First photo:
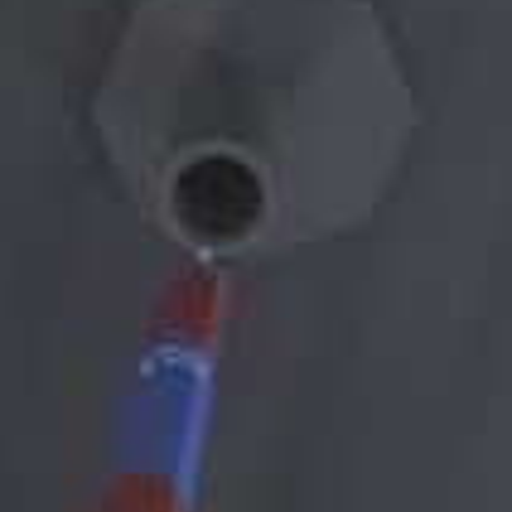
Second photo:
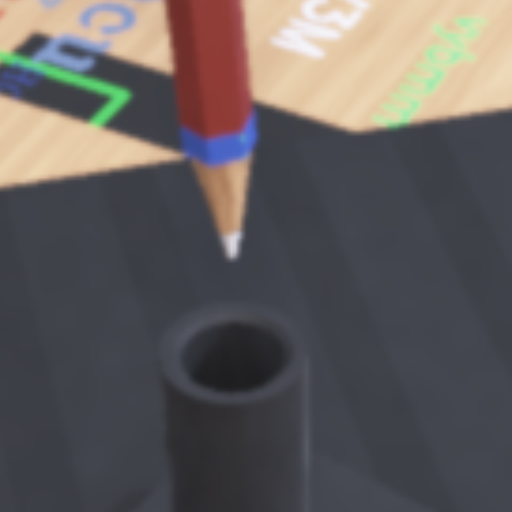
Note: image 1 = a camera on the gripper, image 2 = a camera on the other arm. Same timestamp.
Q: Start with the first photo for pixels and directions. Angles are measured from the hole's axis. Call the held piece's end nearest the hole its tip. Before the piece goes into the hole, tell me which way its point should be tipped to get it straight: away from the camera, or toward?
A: Toward

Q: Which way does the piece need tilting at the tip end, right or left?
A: Left

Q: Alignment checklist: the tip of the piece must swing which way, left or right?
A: left

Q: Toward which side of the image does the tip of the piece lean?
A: Right

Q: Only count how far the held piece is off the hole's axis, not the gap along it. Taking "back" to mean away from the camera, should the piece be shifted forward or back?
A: forward
